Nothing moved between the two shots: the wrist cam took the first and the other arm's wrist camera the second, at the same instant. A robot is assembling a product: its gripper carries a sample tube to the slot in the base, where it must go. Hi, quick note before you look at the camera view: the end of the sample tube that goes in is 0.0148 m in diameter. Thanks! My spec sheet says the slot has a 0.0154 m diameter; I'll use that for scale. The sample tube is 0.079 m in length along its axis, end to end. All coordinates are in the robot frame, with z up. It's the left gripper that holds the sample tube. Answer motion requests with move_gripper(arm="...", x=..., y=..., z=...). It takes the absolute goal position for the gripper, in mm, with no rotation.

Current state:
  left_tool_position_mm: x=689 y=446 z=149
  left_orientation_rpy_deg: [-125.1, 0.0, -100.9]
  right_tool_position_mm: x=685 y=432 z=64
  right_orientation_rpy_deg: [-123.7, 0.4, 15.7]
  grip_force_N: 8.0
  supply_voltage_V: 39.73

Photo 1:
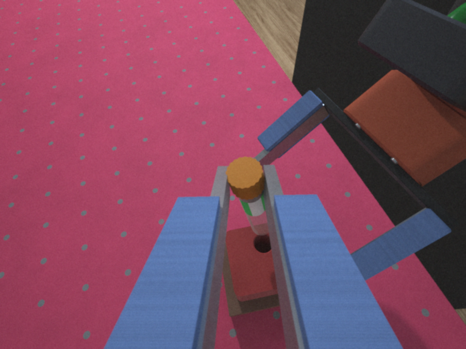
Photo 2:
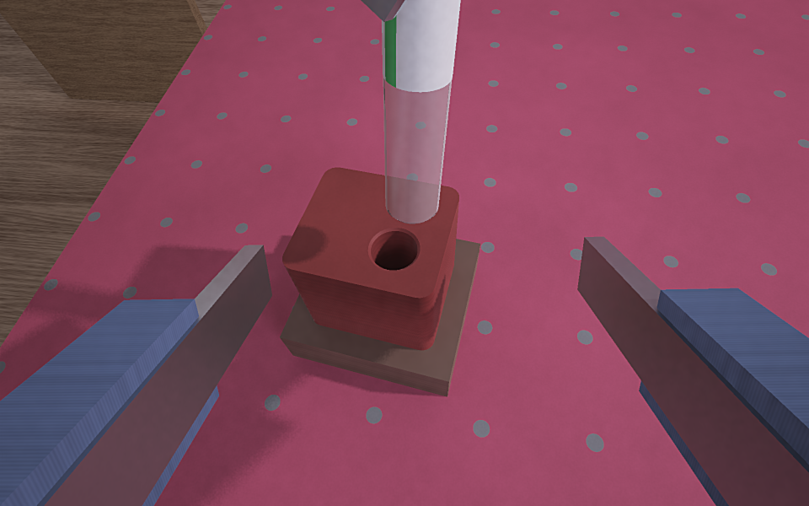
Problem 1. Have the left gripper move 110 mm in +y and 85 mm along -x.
move_gripper(arm="left", x=604, y=556, z=149)
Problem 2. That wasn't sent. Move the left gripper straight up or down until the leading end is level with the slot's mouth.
move_gripper(arm="left", x=689, y=446, z=126)
